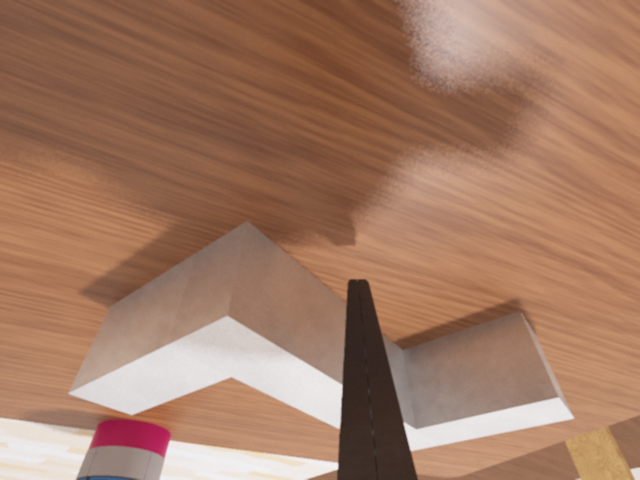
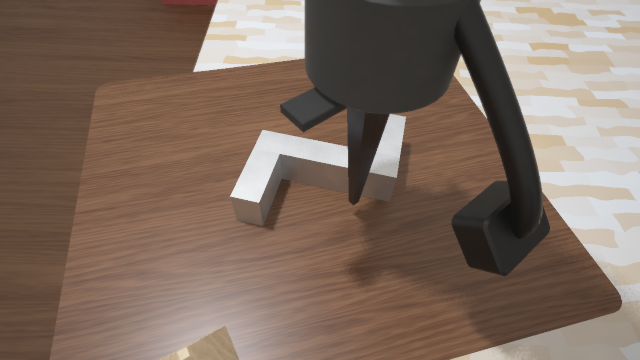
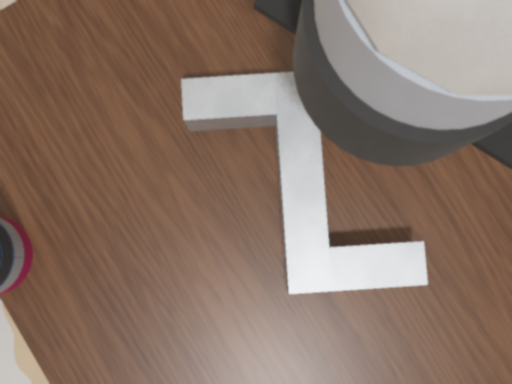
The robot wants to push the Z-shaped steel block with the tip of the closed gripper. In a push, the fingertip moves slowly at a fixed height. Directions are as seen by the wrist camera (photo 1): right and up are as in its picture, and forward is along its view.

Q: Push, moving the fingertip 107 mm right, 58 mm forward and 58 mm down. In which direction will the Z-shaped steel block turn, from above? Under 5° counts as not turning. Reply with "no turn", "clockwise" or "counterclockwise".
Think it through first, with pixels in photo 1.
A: The push goes from (357, 283) to (580, 396).
In photo 1, it goes mostly right.
The center of mass is at (334, 360). Projected to the push's height, it's at (334, 353).
The push's line passes above the center of mass.
Pushing right, above the center of mass, turns it clockwise.
Answer: clockwise

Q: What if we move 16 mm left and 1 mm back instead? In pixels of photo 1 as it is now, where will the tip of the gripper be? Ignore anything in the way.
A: (302, 283)

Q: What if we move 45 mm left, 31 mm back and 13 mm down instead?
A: (159, 362)

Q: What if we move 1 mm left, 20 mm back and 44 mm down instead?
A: (359, 472)
